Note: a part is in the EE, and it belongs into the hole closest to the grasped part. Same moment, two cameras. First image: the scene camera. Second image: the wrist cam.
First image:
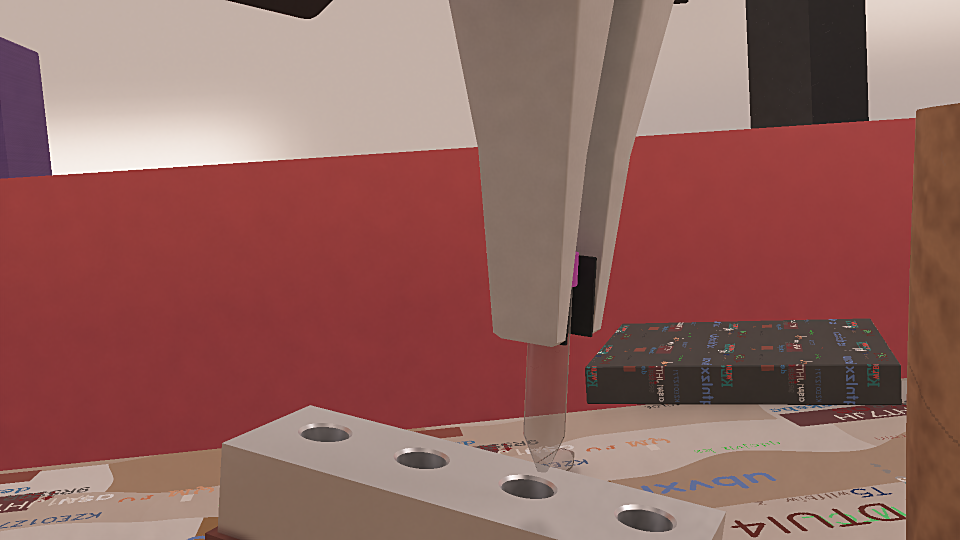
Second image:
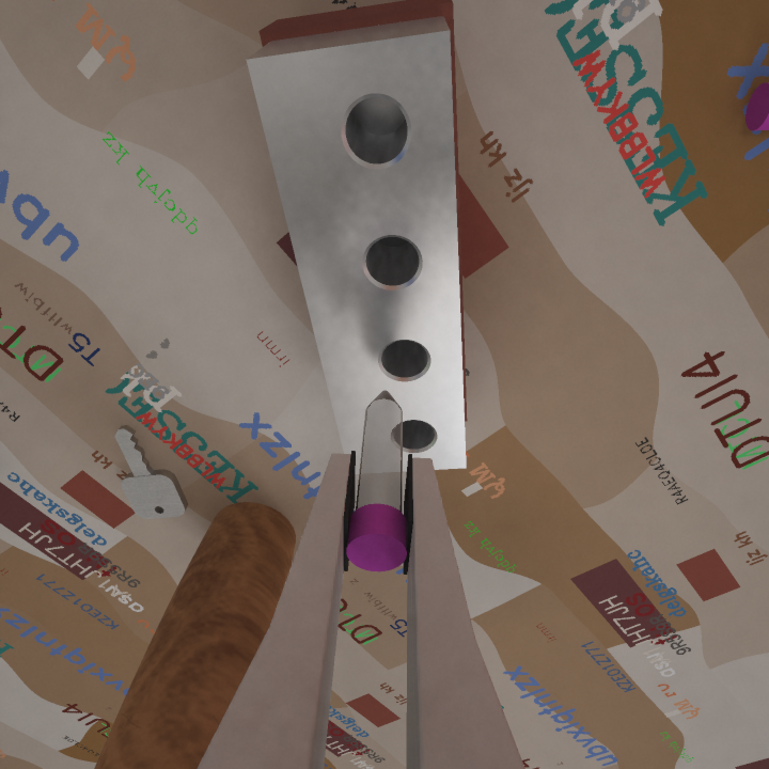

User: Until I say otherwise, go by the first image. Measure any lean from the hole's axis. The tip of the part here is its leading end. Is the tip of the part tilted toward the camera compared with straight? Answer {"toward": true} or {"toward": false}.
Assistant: {"toward": true}
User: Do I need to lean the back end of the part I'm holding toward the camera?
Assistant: Yes.
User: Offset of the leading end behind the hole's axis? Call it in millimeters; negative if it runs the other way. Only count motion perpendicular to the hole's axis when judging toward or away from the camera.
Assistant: -6.8
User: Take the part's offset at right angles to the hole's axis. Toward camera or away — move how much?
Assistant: 6.8 mm away from the camera.
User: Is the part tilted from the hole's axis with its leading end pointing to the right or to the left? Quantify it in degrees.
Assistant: Right, 3 degrees
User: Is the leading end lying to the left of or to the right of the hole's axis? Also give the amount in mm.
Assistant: Right, 2.9 mm
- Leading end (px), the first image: x=542, y=470
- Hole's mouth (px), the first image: x=528, y=486
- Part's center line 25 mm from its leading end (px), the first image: x=547, y=362
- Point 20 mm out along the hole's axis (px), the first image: x=537, y=404
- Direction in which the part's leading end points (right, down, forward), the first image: [-0.04, 0.99, 0.14]
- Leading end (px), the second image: x=385, y=394
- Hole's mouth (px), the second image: x=404, y=361
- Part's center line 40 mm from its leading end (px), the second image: x=378, y=513
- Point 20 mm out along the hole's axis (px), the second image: x=404, y=412
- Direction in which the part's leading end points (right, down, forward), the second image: [0.03, -0.59, 0.81]
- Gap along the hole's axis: 7.0 mm
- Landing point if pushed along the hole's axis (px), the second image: x=385, y=377
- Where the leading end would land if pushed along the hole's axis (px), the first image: x=539, y=499
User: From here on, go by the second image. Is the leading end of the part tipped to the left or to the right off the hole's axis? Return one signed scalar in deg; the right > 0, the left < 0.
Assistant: 0
